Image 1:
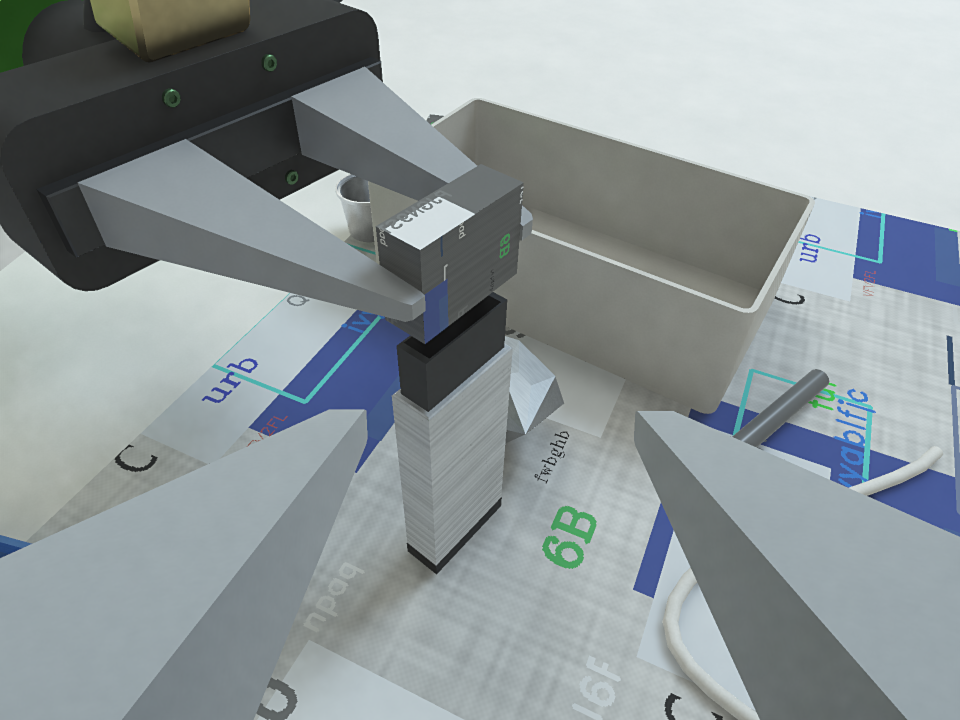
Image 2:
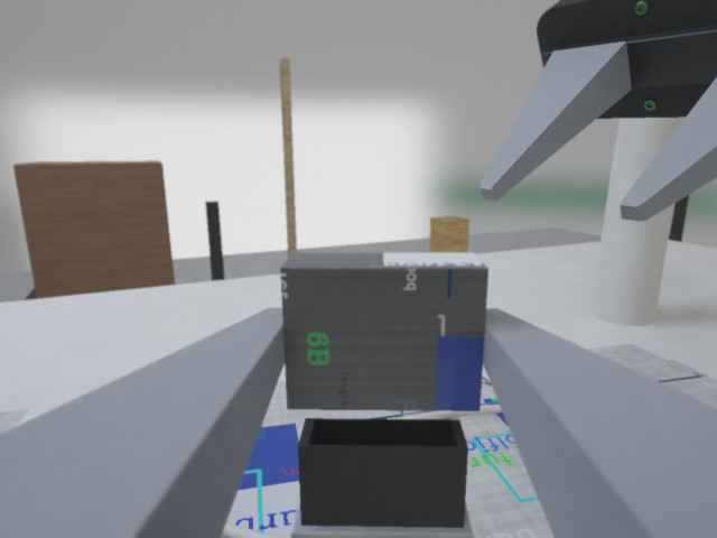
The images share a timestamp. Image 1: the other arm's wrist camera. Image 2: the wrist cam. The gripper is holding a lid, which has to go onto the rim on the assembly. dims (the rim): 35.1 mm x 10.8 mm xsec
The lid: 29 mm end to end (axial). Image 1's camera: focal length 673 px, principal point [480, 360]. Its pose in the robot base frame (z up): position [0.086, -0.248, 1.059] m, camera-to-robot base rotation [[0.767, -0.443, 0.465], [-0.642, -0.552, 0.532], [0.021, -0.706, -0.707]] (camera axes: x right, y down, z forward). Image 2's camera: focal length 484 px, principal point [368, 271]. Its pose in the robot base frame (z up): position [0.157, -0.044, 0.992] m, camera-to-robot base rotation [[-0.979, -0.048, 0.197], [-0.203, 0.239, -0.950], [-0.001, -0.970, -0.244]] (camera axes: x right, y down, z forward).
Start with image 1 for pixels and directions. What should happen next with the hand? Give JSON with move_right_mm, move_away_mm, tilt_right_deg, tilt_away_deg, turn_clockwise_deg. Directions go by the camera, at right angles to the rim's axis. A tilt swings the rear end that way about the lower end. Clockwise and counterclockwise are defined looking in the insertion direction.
{"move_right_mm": 0.0, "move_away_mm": 0.0, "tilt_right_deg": 0, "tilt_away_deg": 0, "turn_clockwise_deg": 0}
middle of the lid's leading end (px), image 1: [453, 296]
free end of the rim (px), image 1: [454, 321]
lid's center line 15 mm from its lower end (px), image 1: [453, 251]
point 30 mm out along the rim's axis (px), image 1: [453, 232]
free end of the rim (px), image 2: [382, 432]
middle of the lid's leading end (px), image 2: [382, 394]
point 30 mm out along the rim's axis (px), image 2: [383, 300]
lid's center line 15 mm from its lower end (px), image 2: [383, 327]
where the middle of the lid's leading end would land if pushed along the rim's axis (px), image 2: [382, 432]
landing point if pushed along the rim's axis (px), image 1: [454, 321]
